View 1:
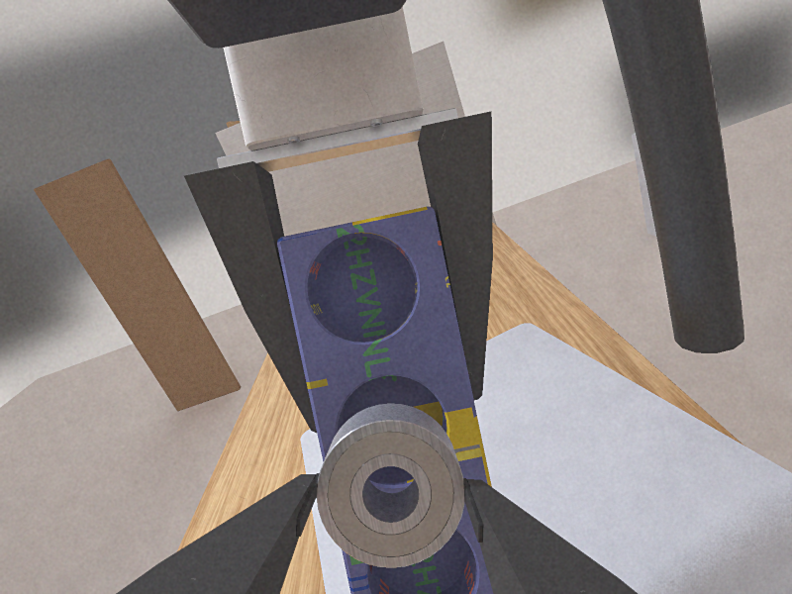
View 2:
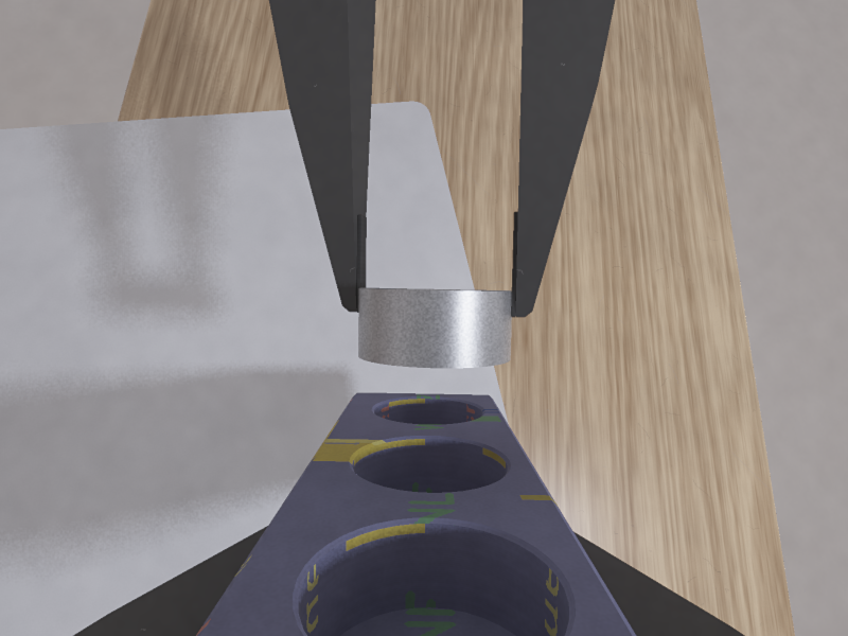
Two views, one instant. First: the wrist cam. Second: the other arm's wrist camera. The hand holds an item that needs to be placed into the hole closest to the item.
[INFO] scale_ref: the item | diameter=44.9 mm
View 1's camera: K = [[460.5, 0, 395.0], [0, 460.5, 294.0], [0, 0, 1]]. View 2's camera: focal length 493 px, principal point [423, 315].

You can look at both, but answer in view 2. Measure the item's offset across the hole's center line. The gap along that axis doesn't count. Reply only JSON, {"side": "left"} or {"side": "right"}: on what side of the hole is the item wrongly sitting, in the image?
{"side": "right"}

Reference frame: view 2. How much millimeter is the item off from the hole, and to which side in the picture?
1 mm to the right

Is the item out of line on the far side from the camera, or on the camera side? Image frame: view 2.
On the far side from the camera, 4 mm.

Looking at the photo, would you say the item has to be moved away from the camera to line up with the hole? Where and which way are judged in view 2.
No

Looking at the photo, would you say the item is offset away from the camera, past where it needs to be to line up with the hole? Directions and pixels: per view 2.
Yes
